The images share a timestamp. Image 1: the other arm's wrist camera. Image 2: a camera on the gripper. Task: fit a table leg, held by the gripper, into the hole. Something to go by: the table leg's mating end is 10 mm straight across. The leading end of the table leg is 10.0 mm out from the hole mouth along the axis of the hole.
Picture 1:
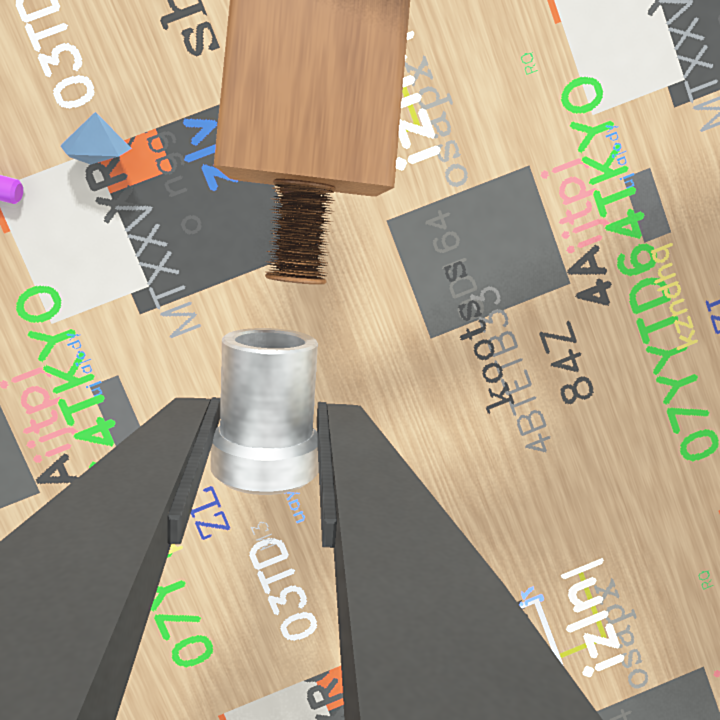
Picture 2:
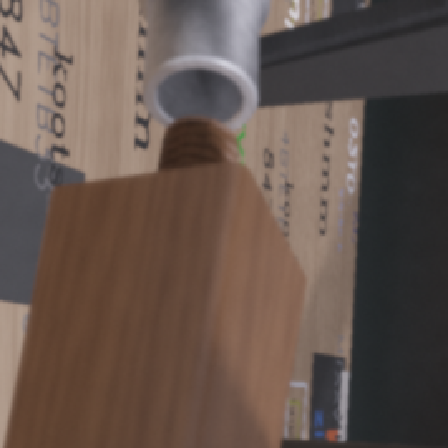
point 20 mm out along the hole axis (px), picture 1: (275, 213)
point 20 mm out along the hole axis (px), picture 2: (193, 226)
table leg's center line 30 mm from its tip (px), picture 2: (165, 346)
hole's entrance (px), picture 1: (270, 338)
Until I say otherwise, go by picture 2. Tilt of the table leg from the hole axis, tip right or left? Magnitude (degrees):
right, 6°
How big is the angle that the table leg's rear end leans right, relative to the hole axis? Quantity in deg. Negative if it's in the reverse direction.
-6
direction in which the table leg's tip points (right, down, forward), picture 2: [0.12, -0.92, 0.38]
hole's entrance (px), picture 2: (199, 100)
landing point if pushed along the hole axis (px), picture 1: (292, 343)
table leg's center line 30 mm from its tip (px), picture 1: (314, 78)
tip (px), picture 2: (201, 140)
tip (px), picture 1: (295, 281)
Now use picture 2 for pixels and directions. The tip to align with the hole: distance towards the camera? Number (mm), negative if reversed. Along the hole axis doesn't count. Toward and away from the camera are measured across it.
-4.2
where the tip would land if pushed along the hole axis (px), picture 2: (204, 78)
